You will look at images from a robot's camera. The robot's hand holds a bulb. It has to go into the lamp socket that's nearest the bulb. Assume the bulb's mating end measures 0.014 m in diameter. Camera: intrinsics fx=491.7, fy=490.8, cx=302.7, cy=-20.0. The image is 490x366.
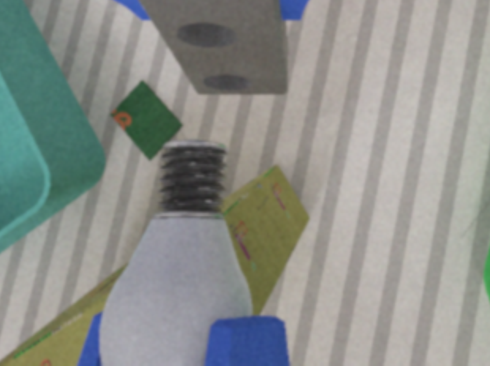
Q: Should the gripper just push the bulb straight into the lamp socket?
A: Yes. It's lined up and straight, so push it straight in.
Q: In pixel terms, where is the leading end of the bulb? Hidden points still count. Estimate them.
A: [196, 146]
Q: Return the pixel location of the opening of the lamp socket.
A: [207, 35]
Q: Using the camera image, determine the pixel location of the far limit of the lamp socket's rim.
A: [206, 47]
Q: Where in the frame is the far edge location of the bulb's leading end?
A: [195, 152]
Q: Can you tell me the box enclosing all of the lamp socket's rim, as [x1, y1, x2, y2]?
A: [176, 23, 238, 47]
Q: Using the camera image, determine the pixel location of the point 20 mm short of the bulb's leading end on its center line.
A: [185, 255]
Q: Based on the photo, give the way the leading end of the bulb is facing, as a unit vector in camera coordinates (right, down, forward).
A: [0.00, -0.87, 0.49]
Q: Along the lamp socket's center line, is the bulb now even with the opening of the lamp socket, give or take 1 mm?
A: no
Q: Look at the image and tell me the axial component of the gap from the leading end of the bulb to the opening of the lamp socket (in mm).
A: 25 mm
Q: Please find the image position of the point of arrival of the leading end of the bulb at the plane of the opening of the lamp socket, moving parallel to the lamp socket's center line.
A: [207, 36]
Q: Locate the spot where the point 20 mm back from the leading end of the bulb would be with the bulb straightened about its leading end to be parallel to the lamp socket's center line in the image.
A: [184, 255]
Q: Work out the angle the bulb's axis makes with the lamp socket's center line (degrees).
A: 0°
